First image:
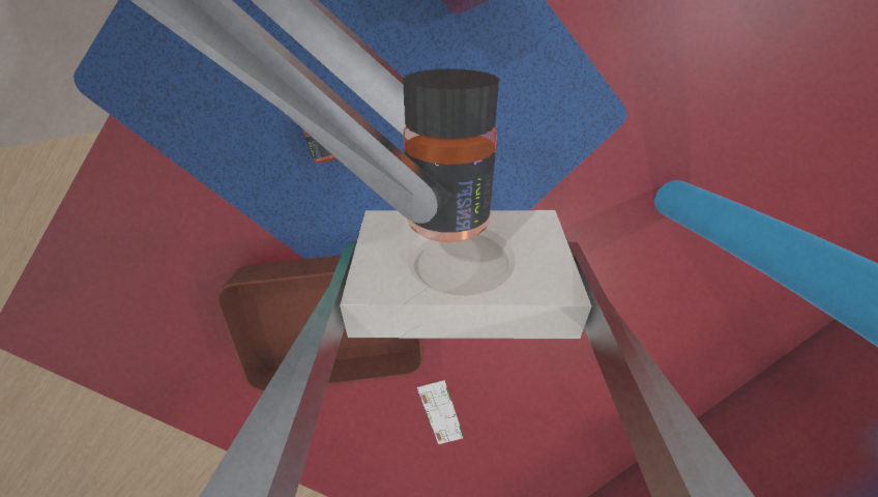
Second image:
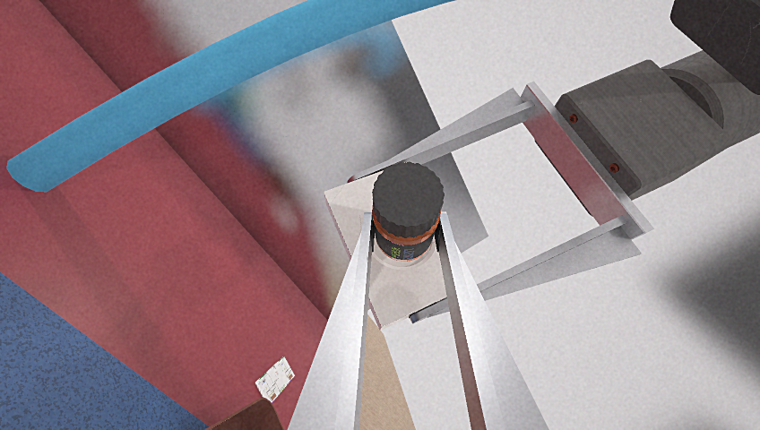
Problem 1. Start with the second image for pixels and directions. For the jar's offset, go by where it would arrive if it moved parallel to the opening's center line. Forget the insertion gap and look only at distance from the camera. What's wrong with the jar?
Too close to the camera.

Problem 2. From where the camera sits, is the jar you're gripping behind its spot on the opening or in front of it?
In front

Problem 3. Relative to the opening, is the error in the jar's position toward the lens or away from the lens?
Toward the lens

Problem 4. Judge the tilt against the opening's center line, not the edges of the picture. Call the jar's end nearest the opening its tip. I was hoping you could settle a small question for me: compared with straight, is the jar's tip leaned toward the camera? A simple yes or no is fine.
No

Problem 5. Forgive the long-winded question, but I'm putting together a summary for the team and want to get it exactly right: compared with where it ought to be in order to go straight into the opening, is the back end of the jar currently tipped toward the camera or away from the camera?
Toward

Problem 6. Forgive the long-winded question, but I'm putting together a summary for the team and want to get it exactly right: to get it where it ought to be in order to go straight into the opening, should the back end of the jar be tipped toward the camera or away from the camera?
Away

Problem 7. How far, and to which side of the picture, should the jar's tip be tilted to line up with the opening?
4° to the left
